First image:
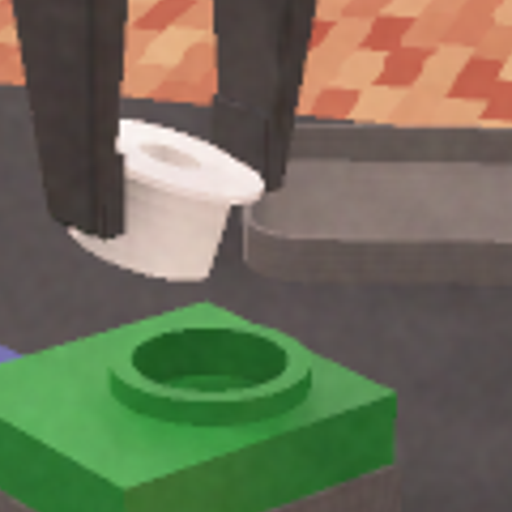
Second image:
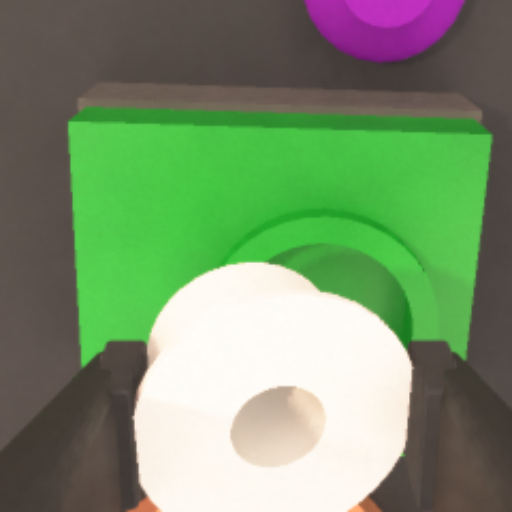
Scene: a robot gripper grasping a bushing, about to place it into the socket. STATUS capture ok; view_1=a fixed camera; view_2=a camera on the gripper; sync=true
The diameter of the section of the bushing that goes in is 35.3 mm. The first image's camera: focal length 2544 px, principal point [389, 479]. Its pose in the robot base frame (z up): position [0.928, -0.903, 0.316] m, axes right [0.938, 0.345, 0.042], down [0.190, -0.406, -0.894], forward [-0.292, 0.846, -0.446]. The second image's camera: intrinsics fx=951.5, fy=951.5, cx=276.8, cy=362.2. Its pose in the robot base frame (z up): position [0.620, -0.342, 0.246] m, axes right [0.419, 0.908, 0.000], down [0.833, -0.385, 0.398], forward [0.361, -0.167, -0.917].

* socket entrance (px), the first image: [210, 359]
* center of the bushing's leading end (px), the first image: [140, 249]
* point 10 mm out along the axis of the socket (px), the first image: [210, 322]
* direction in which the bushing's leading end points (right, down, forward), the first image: [-0.32, 0.88, 0.35]
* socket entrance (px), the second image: [320, 332]
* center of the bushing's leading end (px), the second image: [243, 350]
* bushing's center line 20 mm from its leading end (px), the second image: [271, 411]
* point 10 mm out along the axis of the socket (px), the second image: [322, 350]
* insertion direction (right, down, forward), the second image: [0.00, -0.40, 0.92]
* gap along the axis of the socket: 30.7 mm
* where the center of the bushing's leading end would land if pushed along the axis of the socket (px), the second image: [247, 294]
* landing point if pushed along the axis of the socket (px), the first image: [140, 364]
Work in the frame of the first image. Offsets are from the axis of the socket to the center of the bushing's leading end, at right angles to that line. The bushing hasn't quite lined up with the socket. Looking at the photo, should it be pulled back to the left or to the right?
It should be pulled back to the right.
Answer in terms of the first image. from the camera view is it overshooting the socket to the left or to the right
to the left
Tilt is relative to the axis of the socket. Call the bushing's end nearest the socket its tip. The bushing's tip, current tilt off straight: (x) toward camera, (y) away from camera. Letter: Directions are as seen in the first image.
x
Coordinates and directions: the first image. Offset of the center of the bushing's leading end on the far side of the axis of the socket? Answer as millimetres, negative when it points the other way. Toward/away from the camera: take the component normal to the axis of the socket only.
-3.7
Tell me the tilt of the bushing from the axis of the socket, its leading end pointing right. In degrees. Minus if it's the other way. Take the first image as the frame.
-17
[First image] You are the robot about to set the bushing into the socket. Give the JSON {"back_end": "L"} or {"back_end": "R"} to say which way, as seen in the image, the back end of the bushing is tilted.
{"back_end": "R"}
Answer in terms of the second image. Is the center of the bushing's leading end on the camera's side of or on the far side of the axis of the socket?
camera's side
